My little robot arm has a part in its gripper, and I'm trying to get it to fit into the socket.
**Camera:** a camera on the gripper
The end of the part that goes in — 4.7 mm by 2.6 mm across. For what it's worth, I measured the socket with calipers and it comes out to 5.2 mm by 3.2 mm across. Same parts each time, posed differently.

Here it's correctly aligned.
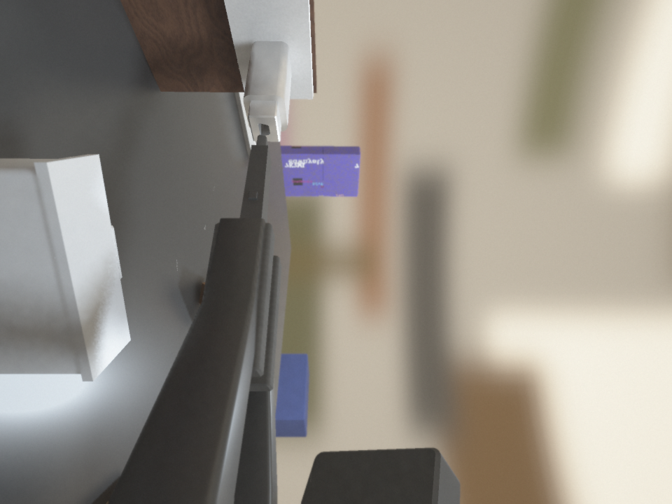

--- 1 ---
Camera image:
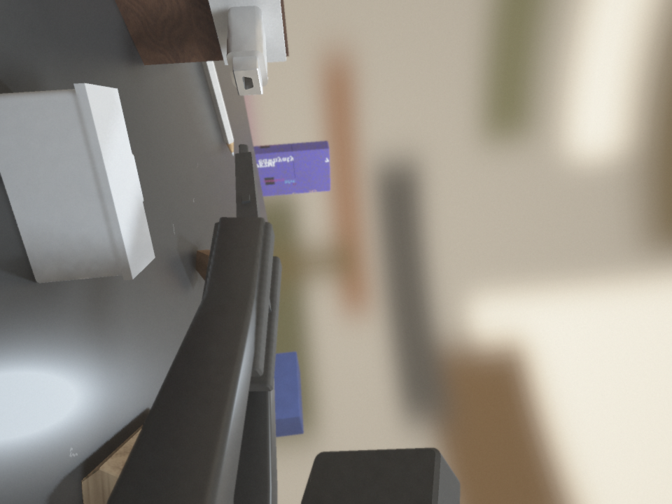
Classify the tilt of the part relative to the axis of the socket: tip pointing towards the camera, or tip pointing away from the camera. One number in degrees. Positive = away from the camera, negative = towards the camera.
5

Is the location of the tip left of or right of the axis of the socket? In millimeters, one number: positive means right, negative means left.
-1.4

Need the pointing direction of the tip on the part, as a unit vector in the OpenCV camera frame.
[-0.17, -0.83, 0.53]

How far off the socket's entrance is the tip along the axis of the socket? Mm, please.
29.3 mm

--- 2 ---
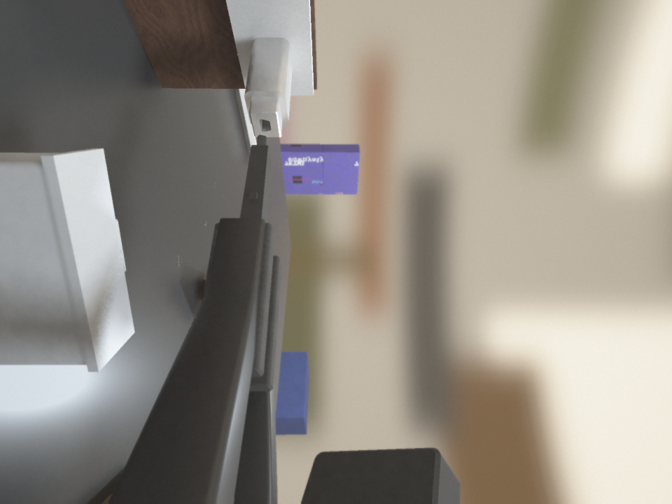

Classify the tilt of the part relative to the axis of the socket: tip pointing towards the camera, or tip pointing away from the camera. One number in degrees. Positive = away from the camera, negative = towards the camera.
0

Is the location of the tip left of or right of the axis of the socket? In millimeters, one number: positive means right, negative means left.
-0.2

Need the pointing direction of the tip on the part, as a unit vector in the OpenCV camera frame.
[0.00, -0.88, 0.48]

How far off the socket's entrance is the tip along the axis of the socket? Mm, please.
5.7 mm

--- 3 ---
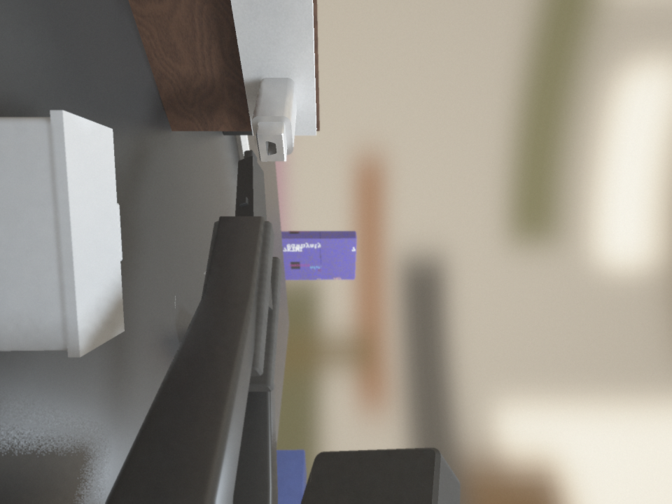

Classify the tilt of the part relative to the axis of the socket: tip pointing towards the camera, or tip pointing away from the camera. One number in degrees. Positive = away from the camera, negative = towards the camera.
-3

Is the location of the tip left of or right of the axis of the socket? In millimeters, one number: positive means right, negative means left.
-5.7

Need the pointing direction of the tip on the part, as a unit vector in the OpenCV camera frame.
[-0.13, -0.80, 0.58]

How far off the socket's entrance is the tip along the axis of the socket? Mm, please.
2.5 mm

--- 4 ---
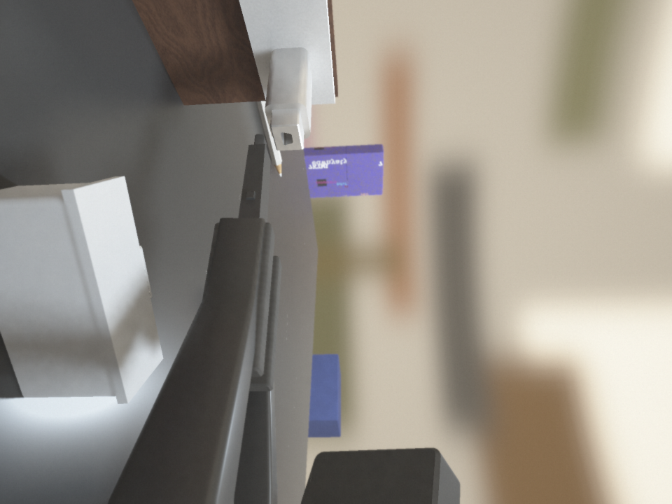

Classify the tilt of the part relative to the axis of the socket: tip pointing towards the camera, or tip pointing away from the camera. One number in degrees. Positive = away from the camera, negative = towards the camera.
0

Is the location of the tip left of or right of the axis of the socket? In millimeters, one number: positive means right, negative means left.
-7.6

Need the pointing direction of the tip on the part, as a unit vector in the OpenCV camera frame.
[-0.02, -0.88, 0.47]

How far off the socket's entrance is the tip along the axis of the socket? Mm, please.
0.2 mm

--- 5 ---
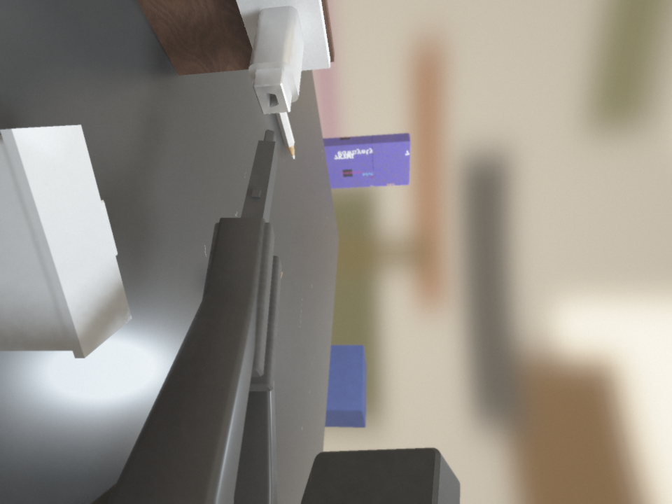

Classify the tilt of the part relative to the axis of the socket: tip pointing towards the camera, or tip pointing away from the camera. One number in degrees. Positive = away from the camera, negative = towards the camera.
-2

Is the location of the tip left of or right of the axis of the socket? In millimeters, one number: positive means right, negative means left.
1.2

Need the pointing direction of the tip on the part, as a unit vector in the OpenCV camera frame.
[0.07, -0.90, 0.44]

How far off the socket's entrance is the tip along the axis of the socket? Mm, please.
6.7 mm

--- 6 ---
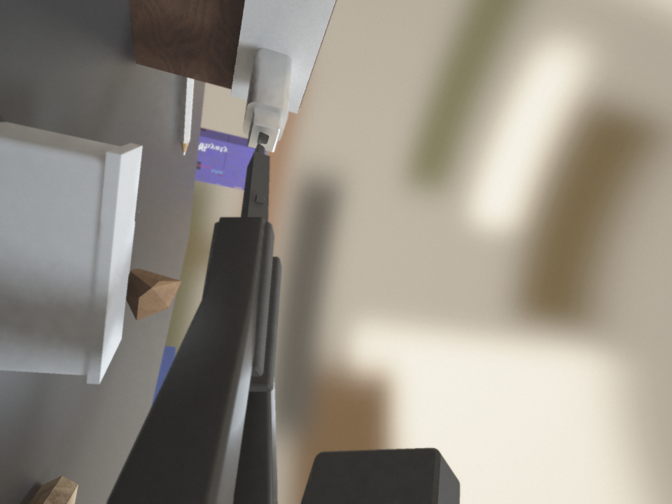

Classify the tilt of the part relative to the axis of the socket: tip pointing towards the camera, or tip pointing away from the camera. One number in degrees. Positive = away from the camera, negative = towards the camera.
5

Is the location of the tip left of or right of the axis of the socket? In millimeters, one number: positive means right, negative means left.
-0.7

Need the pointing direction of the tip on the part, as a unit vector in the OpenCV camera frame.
[-0.05, -0.83, 0.55]

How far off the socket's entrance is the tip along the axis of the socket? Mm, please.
2.5 mm

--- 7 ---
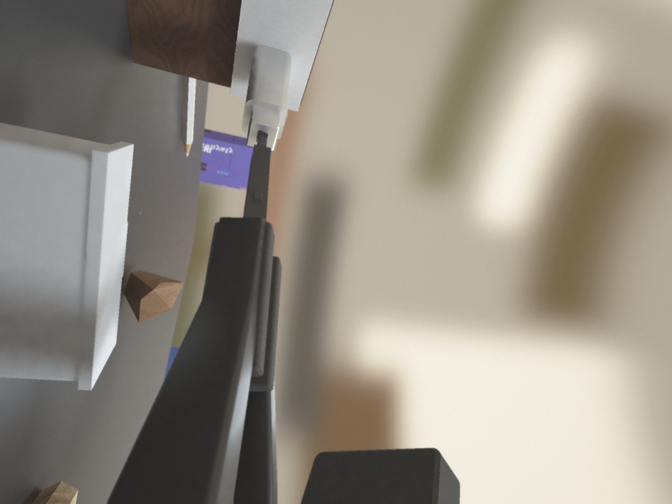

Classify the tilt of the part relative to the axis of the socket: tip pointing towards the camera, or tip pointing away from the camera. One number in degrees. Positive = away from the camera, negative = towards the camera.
0

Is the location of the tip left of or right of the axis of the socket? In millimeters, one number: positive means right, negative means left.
0.1

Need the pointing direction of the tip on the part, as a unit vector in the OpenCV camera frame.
[-0.01, -0.87, 0.49]

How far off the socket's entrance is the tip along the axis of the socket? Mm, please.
1.0 mm
